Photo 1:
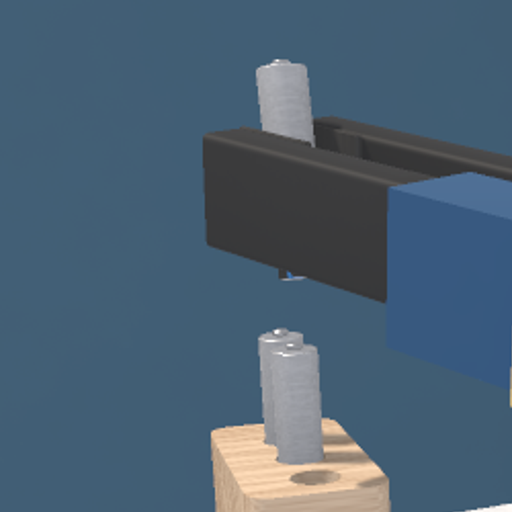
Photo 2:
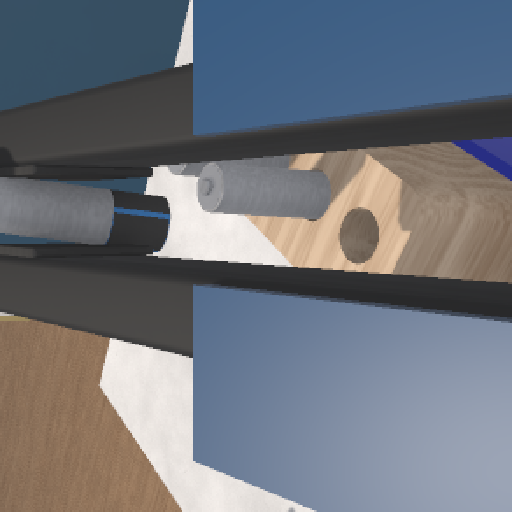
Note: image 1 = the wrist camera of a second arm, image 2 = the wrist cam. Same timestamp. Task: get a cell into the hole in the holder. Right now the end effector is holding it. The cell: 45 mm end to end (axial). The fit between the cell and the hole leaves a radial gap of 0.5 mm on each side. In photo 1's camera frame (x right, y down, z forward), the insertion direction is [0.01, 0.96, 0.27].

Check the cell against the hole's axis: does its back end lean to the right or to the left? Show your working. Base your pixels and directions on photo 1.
Tip at (304, 278)
30 mm back along its center line: (288, 135)
If it were straight, that would be at (296, 133)
The difference has a component of 7.7 px to the left
At about 4.87 px/mm, that's 7.7 / 4.87 = 1.6 mm
Its back end leans asin(1.6 / 30) = 3° that way, so its tip points to the right
=> left
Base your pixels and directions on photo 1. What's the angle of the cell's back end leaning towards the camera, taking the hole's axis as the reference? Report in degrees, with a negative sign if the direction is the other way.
-10
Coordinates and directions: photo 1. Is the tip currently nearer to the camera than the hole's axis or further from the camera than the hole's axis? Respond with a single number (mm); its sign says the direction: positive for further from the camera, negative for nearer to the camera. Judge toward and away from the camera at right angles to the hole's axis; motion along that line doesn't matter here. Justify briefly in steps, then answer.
Photo 1: tip at (304, 278), hole at (315, 477)
Photo 2: tip at (161, 224), hole at (358, 235)
Let g be the gap along the axis, d the offset away from photo 1's camera, and s the offset to the right in photo 1
s ≈ 0.0 mm
In photo 1 it looks 42.3 mm out along the axis: 0.96 g + 0.28 d = 42.3
In photo 2 it looks 0.2 mm across the axis (down is positive): -0.64 d - 0.77 s = 0.2
Solving: g = 44.2 mm, d = -0.3 mm
=> -0.3
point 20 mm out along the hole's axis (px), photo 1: (310, 389)
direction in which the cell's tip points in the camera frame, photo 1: [0.09, 0.99, 0.11]
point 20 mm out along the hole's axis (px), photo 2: (272, 230)
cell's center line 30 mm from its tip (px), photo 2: (3, 204)
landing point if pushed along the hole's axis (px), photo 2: (359, 236)
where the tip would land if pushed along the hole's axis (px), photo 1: (315, 477)
